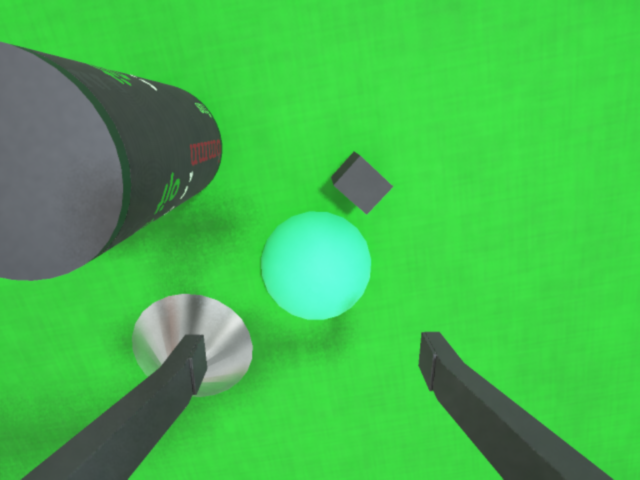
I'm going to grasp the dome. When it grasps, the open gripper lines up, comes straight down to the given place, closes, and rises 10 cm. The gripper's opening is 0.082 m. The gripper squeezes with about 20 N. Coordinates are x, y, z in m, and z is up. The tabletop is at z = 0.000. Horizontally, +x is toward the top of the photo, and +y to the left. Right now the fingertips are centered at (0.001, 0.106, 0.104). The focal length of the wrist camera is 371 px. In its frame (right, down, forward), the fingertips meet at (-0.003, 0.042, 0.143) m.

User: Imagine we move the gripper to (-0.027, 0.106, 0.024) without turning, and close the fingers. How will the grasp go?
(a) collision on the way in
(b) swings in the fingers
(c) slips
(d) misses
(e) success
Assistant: c
